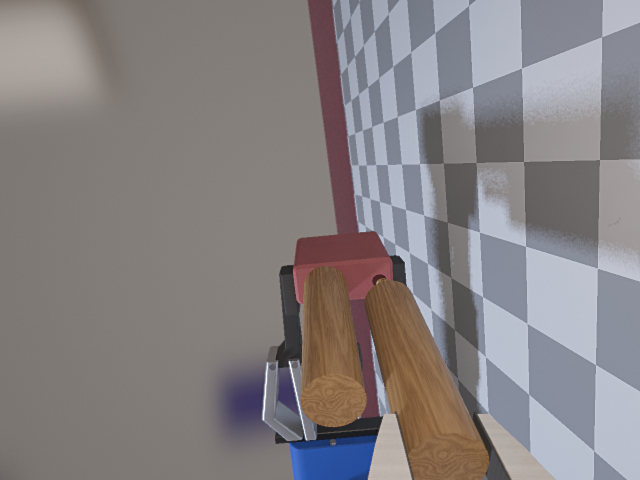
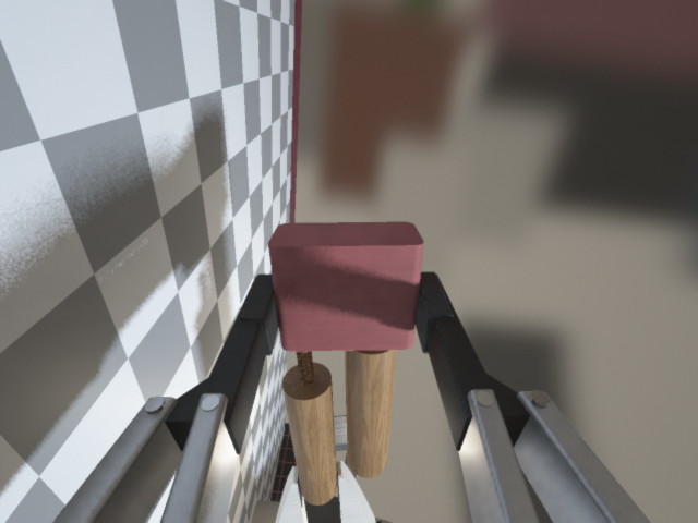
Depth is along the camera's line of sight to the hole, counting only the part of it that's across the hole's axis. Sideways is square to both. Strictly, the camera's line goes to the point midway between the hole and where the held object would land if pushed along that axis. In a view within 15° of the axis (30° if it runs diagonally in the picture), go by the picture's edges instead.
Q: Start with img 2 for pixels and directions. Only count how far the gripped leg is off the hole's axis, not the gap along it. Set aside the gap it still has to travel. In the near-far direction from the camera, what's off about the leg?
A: It's too far from the camera.
